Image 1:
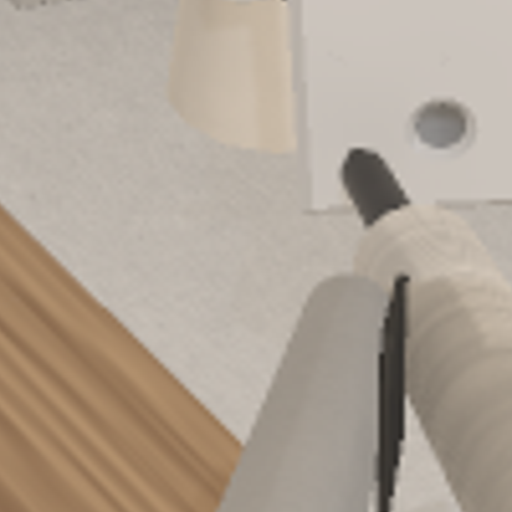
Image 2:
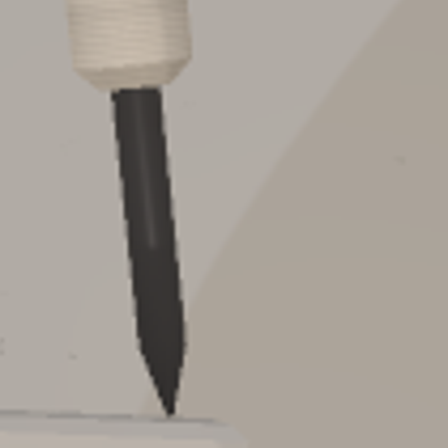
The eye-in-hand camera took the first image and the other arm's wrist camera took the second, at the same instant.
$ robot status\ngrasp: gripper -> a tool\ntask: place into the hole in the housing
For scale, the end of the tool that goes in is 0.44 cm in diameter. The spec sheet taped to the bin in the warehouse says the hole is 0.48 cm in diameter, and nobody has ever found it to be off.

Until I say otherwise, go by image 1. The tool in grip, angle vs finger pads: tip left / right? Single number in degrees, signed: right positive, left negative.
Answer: -14
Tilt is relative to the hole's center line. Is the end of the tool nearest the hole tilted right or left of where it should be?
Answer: left
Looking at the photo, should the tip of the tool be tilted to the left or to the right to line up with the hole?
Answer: To the right.
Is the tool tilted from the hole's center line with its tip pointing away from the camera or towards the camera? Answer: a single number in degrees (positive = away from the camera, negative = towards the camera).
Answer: +12
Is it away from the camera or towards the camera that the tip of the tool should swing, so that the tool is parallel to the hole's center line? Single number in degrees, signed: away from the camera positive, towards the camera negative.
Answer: -12
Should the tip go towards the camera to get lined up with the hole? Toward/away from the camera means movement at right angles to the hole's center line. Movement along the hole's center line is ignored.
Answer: Yes
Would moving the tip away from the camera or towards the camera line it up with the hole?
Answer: Towards
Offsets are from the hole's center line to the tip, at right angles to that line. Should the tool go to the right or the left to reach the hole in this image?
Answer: The right
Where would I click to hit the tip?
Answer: (352, 152)
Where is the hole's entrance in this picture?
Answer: (441, 130)
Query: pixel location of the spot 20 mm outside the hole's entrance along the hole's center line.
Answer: (455, 242)
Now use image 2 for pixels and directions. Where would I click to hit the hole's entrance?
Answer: (77, 414)
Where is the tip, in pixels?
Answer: (170, 415)
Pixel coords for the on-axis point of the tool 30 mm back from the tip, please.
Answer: (135, 87)
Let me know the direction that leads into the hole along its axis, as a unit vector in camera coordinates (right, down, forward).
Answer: [-0.04, 1.00, 0.02]
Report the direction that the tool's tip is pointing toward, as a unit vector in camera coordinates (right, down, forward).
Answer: [0.11, 0.97, 0.23]
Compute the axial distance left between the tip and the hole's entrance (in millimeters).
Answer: 0 mm
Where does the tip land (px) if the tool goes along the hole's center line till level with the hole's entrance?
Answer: (169, 417)
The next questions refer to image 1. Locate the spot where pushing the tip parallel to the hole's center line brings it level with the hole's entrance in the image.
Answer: (352, 150)
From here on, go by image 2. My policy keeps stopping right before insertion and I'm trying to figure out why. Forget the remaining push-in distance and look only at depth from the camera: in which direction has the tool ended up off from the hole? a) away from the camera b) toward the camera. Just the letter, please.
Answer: a
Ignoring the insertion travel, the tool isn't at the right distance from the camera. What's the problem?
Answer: It's too far from the camera.
